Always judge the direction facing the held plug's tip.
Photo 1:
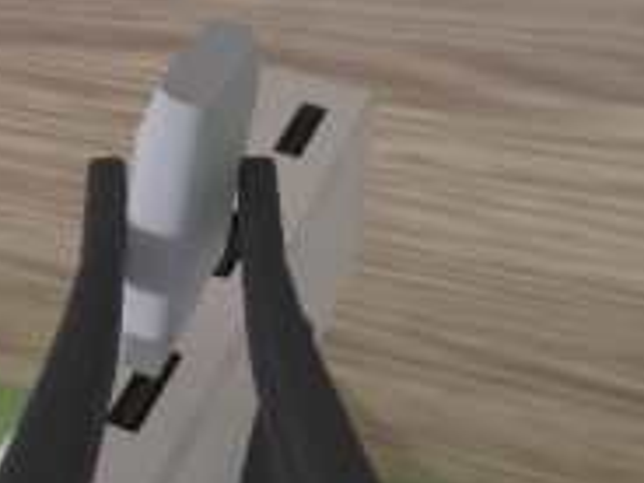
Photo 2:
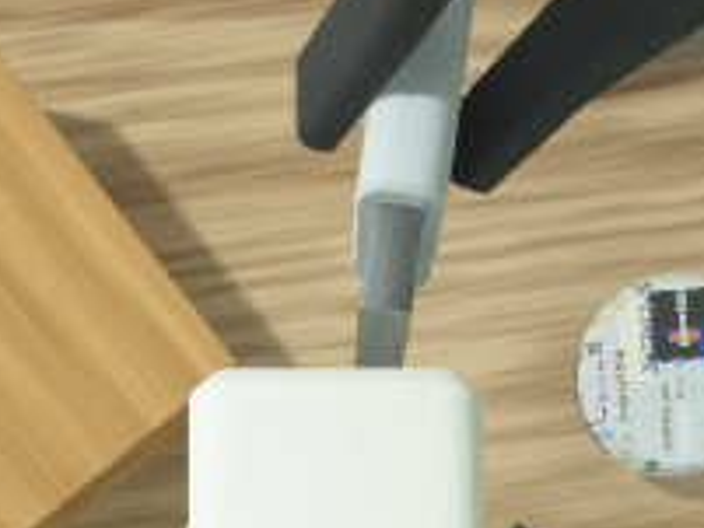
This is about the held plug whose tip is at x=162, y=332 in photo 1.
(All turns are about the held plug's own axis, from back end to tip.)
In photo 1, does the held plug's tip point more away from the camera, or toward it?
Away
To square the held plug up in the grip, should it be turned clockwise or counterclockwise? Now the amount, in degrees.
24.0 degrees clockwise
